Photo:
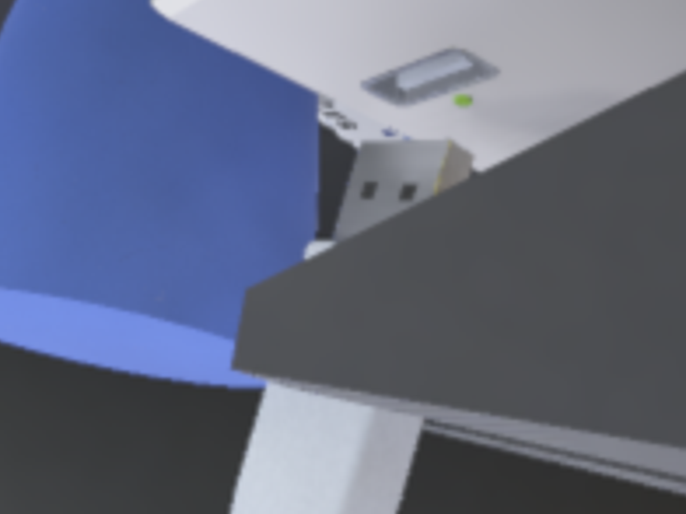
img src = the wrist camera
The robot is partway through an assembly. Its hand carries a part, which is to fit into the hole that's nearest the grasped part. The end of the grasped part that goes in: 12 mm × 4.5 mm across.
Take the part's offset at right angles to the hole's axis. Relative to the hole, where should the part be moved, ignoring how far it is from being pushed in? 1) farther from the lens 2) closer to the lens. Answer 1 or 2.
2
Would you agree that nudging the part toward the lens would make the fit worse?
No
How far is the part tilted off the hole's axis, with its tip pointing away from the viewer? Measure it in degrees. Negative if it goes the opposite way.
-7
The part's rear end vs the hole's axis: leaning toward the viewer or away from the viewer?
Away
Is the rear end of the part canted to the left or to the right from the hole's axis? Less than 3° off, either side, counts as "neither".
Left
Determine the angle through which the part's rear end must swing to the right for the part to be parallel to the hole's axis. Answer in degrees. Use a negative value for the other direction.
6
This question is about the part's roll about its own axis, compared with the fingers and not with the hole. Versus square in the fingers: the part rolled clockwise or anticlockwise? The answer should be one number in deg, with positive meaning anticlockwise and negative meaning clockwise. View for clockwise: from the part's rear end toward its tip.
-4
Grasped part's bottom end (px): (416,146)
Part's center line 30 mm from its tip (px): (336,421)
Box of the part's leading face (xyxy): [360, 137, 477, 154]
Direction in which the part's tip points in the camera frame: [0.28, -0.96, 0.02]
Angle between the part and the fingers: 99°
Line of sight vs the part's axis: 74°
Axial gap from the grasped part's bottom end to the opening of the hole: 6 mm
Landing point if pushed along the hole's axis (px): (426,91)
